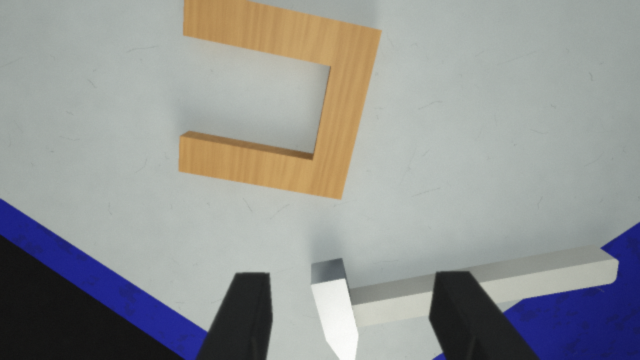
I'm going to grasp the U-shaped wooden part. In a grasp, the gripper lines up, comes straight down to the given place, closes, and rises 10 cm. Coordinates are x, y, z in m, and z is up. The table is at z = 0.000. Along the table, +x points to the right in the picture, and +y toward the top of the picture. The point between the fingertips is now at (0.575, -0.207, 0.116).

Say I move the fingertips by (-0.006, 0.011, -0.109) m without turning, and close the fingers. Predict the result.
A finger hits the U-shaped wooden part on the way in.

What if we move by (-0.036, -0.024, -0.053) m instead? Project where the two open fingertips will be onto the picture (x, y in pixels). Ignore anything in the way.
(214, 257) and (313, 257)
